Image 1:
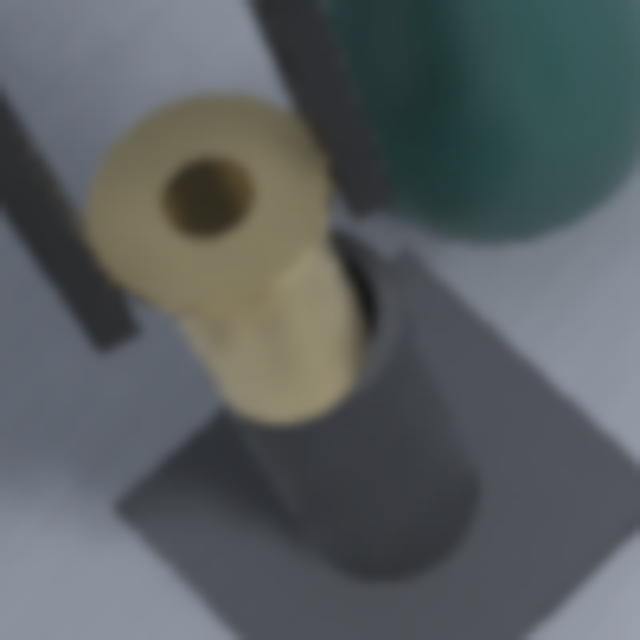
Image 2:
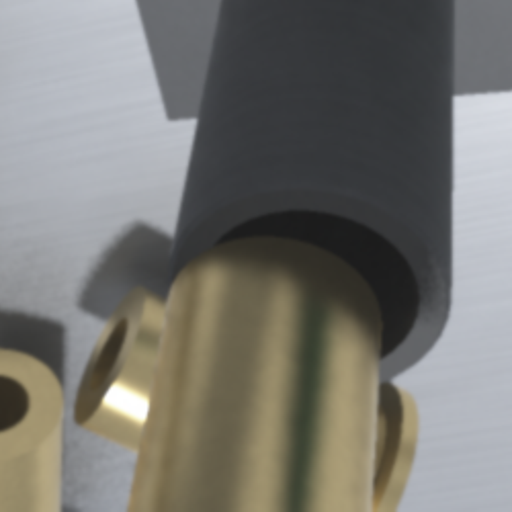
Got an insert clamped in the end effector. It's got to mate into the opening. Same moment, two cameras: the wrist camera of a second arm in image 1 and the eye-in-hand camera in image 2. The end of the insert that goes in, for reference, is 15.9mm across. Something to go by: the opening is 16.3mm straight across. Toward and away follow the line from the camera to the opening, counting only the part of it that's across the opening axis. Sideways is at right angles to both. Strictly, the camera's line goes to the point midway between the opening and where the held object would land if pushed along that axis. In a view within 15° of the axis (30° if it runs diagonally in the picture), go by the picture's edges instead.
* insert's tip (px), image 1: [287, 347]
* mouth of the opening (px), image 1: [297, 317]
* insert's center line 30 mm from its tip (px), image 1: [216, 213]
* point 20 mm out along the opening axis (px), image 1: [252, 229]
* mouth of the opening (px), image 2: [308, 295]
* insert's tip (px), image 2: [273, 318]
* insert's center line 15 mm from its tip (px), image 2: [253, 484]
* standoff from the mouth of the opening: 0.2 mm
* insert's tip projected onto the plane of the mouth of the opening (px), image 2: [274, 316]
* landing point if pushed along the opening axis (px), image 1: [288, 348]
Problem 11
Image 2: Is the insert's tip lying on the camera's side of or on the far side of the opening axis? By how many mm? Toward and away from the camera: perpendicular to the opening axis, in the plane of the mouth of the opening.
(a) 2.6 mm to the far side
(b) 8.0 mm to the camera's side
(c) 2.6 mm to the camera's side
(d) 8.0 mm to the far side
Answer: a
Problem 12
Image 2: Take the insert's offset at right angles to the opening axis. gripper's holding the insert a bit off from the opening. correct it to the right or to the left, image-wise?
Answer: to the right
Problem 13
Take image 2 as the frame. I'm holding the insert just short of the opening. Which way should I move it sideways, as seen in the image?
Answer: Right.
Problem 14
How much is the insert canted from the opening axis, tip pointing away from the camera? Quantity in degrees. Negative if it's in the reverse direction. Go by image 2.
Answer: 0
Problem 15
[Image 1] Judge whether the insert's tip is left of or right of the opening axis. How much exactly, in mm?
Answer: left, 2.2 mm
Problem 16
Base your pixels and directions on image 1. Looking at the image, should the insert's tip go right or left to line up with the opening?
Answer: right
